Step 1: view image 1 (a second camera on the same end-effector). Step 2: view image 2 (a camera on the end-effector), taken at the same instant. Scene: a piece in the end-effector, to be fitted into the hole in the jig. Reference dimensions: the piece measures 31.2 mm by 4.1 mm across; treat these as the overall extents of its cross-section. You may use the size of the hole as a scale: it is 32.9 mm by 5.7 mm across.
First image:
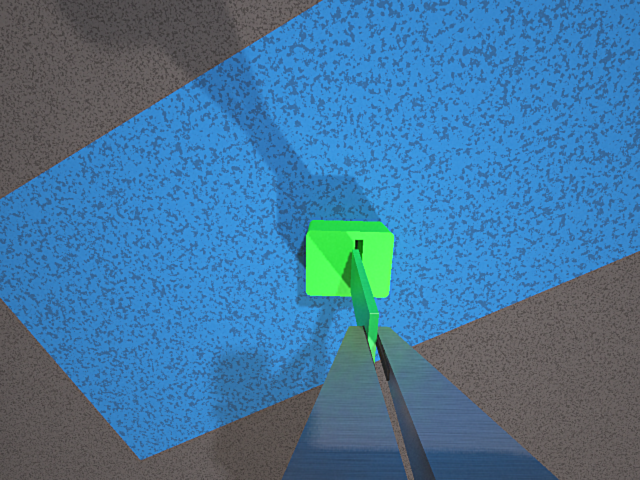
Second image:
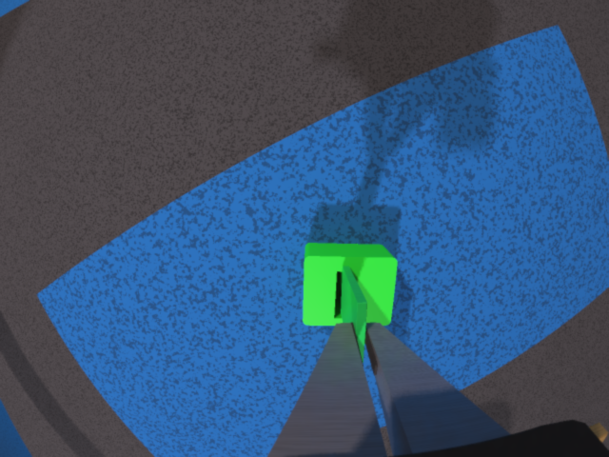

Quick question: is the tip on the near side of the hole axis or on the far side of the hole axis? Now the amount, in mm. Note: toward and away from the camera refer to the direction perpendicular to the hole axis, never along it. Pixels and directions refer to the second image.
Near side, 3.9 mm
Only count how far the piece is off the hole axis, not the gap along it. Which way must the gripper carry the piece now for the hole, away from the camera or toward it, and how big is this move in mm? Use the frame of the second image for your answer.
Away from the camera, 3.9 mm.
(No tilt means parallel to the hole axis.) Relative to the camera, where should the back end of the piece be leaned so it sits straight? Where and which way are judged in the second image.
Away from the camera
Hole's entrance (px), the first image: (358, 262)
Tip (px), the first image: (354, 270)
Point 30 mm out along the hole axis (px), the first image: (363, 279)
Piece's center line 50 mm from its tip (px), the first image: (364, 312)
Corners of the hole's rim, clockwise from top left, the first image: (355, 239), (363, 239), (360, 284), (352, 284)
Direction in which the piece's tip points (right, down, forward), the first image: [0.00, -0.35, 0.94]
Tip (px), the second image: (344, 290)
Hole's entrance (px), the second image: (339, 295)
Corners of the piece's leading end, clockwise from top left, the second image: (342, 266), (348, 266), (347, 313), (340, 313)
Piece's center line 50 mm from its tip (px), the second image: (353, 317)
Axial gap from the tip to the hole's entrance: 2.5 mm
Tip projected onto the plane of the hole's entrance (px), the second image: (344, 288)
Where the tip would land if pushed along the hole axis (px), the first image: (353, 268)
